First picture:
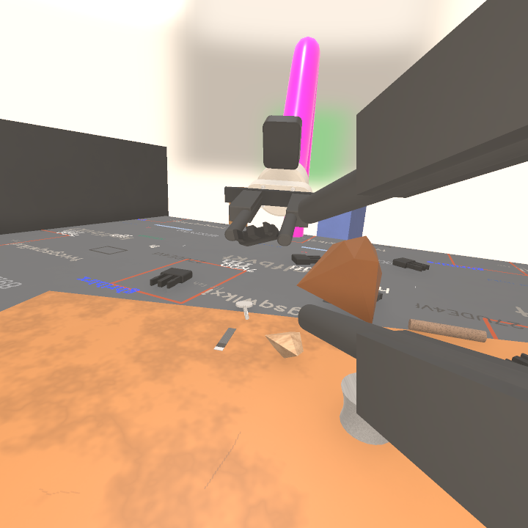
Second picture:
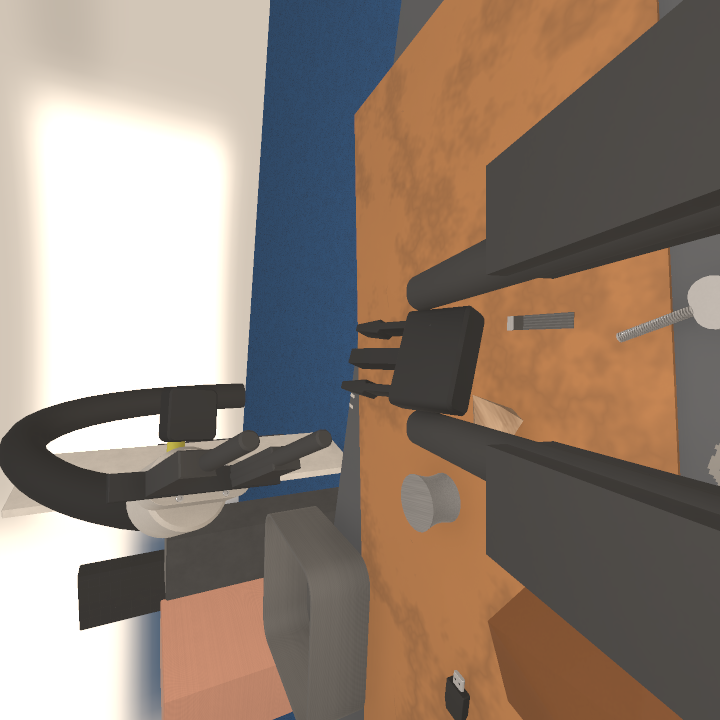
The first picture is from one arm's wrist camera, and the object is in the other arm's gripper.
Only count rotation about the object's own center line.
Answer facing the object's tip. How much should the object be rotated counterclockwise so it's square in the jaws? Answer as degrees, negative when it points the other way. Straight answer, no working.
-18.5
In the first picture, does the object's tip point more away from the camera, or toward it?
toward
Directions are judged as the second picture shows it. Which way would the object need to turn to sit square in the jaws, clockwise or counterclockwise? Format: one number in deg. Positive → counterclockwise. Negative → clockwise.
18.5
